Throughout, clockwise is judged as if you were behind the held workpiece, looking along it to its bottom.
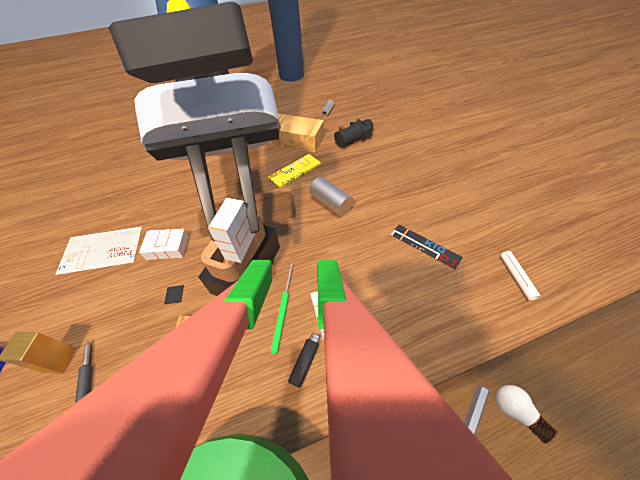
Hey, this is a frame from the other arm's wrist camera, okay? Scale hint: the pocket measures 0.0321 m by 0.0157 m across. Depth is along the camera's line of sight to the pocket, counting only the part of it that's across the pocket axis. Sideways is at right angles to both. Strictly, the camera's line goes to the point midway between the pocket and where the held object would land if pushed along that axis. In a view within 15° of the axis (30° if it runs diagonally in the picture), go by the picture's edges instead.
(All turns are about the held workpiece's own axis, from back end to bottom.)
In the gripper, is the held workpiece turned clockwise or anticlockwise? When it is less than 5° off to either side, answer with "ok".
Clockwise
